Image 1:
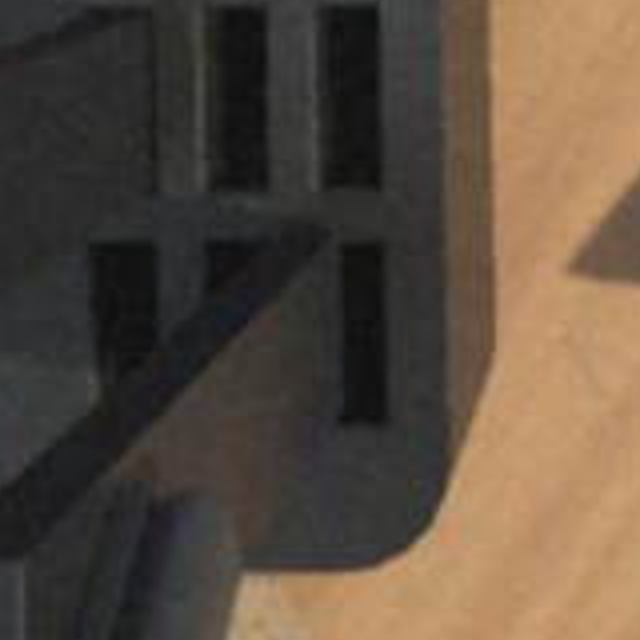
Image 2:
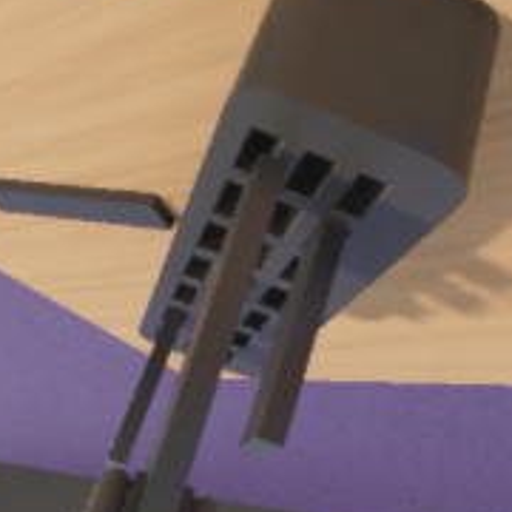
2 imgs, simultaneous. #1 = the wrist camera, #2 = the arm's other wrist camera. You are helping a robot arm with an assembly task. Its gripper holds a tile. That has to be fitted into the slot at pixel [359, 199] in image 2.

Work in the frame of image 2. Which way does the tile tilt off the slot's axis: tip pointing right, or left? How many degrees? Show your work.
Tip at (265, 176)
50 mm back along its center line: (174, 446)
If it were straight, that would be at (164, 442)
The difference has a component of 10.5 px right
At about 6.55 px/mm, that's 10.5 / 6.55 = 1.6 mm
Its back end leans asin(1.6 / 50) = 2° that way, so its tip points left
=> Left, 2°
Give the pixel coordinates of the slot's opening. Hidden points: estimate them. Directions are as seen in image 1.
(124, 336)
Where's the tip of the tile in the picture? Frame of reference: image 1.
(314, 318)
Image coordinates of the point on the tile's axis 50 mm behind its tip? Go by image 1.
(132, 533)
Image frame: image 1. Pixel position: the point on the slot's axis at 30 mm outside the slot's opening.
(6, 448)
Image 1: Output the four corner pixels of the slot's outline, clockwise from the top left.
(92, 245), (152, 244), (156, 426), (95, 427)
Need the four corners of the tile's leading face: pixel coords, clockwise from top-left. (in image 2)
(262, 151), (289, 162), (267, 199), (242, 189)
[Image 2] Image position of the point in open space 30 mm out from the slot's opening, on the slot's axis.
(316, 345)
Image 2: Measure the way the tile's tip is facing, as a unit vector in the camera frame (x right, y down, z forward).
[0.21, -0.84, 0.50]
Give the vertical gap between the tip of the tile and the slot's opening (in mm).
2.2 mm
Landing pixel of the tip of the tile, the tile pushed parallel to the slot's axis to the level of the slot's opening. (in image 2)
(268, 167)
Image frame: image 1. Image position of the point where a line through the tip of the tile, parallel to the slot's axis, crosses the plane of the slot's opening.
(318, 312)
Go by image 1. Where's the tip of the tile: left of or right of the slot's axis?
Right
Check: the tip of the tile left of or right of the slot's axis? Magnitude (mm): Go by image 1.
Right, 18.1 mm
